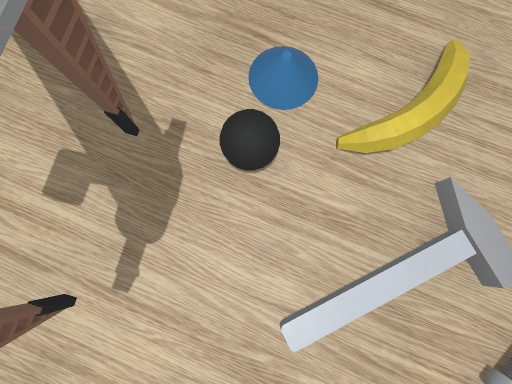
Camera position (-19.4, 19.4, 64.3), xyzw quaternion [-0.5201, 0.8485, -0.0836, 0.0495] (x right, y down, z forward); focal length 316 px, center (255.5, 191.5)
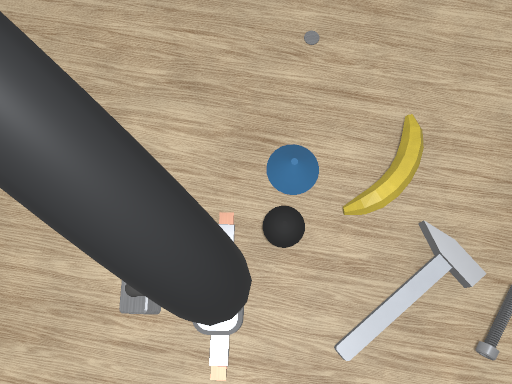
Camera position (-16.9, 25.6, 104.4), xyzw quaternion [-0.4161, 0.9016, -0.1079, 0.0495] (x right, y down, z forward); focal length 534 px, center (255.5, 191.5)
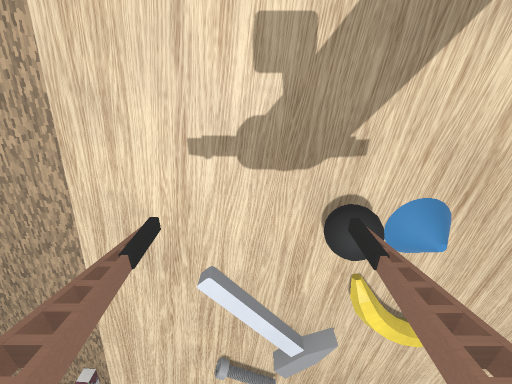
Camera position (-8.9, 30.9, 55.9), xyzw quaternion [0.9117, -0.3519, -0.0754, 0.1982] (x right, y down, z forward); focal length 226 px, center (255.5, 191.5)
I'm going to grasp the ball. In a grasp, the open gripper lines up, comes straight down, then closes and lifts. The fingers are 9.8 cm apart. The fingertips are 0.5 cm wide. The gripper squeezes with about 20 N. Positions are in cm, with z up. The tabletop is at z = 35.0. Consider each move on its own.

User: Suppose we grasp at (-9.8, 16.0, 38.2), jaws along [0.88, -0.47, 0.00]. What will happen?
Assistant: It's held firmly, and lifts cleanly.

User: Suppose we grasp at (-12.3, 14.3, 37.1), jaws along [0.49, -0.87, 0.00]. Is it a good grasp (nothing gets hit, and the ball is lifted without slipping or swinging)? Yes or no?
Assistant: No

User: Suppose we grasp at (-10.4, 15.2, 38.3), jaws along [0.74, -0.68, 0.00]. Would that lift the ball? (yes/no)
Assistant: yes

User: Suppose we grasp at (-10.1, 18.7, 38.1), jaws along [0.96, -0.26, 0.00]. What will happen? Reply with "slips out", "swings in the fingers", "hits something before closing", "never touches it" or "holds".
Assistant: never touches it

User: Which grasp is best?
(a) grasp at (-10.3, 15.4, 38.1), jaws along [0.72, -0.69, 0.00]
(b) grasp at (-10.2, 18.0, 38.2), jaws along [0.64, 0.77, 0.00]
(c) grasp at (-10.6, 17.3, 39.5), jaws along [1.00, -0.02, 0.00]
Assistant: (a)

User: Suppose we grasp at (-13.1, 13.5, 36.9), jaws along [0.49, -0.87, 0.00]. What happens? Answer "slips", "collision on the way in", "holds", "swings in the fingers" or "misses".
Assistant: misses

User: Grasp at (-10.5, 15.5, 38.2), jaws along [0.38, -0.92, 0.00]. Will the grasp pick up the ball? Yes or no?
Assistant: Yes

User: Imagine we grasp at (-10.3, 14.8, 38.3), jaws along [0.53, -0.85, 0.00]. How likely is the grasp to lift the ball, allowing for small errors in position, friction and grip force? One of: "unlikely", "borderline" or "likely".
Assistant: likely
